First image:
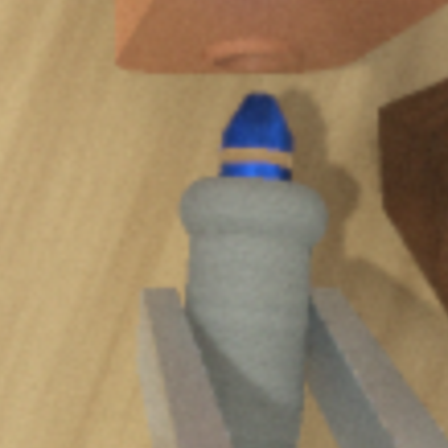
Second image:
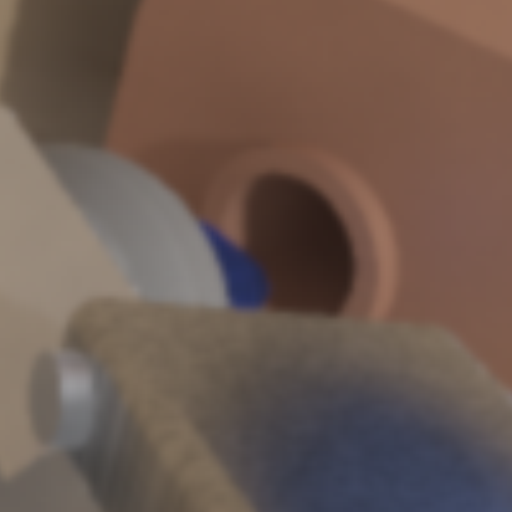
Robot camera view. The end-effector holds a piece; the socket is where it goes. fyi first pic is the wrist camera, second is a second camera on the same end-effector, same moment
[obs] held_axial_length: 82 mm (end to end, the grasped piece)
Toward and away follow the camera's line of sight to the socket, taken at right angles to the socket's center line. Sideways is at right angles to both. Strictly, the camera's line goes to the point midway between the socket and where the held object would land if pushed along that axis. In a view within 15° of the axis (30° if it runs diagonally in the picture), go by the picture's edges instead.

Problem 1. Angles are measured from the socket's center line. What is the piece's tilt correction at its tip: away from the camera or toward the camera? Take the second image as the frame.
The tip needs 6° toward the camera.

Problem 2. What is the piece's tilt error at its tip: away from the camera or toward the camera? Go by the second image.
The tip is off by 6° away from the camera.

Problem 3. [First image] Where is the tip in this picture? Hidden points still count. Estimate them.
[260, 96]

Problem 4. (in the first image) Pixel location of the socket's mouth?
[249, 62]

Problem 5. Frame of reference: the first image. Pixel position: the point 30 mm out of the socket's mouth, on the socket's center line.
[256, 226]

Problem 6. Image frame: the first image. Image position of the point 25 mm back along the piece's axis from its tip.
[250, 232]

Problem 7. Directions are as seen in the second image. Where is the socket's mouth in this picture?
[286, 250]

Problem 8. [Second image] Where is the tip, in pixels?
[240, 284]

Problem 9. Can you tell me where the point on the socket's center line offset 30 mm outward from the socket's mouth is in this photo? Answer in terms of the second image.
[31, 316]

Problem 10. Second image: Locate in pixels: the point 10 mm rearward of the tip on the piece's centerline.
[164, 296]

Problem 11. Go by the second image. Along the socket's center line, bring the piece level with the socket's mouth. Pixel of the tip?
[293, 270]

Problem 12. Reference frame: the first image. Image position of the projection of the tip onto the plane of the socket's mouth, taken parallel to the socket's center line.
[258, 61]

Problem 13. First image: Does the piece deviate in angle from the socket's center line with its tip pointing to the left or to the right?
Right

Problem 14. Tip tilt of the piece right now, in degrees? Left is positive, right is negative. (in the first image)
-6°
